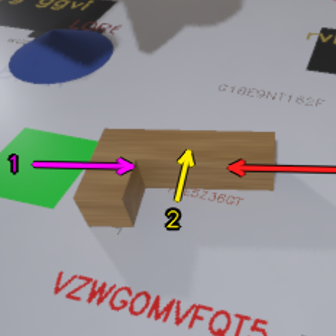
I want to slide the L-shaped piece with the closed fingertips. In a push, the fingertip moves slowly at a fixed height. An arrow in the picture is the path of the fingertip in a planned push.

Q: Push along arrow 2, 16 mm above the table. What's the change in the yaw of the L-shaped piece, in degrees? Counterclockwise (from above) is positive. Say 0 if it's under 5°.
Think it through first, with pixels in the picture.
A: The push goes from (177, 199) to (188, 152).
In the picture, it goes mostly up.
The center of mass is at (172, 166). Projected to the push's height, it's at (171, 161).
The push's line passes right of the center of mass.
Pushing up, right of the center of mass, turns it counterclockwise.
Answer: 17
